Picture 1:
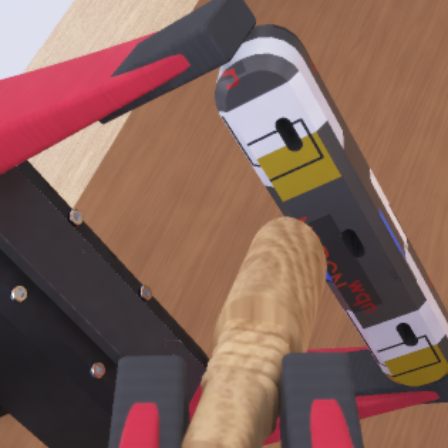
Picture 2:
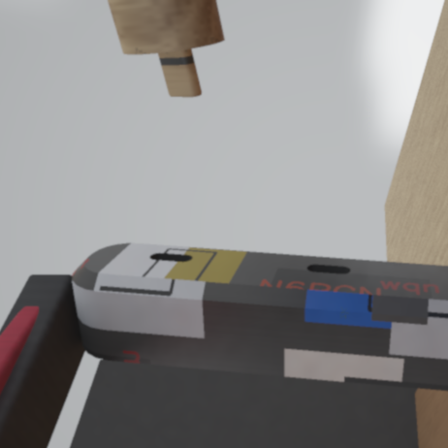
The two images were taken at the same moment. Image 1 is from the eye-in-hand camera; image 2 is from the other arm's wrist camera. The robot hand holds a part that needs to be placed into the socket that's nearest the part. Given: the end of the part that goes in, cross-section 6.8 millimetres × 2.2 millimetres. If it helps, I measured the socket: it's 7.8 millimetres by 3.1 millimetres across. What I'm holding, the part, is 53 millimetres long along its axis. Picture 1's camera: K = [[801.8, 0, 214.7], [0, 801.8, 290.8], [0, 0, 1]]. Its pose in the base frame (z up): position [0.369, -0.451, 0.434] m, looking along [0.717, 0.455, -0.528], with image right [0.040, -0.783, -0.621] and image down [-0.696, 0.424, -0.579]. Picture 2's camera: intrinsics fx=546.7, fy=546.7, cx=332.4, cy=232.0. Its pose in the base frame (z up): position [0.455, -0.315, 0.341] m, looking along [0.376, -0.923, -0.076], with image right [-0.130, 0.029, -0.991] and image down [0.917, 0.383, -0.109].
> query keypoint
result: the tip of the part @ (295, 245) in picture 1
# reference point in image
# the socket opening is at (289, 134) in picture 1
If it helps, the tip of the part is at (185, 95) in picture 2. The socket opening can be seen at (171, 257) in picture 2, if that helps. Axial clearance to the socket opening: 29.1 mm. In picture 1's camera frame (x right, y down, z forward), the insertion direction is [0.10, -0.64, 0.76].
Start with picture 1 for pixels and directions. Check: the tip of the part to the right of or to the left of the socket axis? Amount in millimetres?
2.0 mm right
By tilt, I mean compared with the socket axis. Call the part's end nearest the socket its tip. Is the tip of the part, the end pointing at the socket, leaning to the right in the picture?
Yes
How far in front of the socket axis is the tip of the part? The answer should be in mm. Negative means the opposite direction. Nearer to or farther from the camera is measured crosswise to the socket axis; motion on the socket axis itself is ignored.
-4.5
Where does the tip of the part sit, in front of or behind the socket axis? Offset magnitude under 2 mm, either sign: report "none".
behind
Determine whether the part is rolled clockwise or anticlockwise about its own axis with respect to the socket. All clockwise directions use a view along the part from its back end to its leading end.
clockwise
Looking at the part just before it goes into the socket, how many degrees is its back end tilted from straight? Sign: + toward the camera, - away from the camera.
+6°
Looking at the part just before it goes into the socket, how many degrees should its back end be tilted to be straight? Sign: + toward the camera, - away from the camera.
-6°
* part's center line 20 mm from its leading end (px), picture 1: (271, 313)
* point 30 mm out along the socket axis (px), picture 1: (283, 225)
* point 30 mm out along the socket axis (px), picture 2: (156, 87)
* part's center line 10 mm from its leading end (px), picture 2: (168, 29)
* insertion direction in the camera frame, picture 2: [-0.04, 0.92, 0.38]
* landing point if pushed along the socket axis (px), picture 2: (196, 260)
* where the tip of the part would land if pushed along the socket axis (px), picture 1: (298, 155)
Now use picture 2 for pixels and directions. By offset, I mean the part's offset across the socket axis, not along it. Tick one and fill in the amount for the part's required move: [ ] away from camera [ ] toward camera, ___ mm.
Away from camera, 2.2 mm
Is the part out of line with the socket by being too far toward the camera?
Yes
